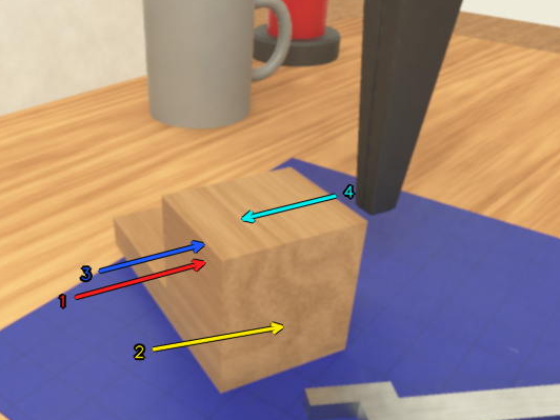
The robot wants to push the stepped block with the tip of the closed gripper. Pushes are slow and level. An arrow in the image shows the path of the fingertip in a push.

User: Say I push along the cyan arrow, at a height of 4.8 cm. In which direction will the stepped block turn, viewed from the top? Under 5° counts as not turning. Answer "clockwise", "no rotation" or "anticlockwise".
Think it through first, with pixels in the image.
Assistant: The push goes from [335, 196] to [243, 218].
In the image, it goes mostly left.
The center of mass is at [237, 267]. Projected to the push's height, it's at [238, 219].
The push's line passes through the center of mass.
Pushing left, through the center of mass, slides it with almost no turn.
Answer: no rotation
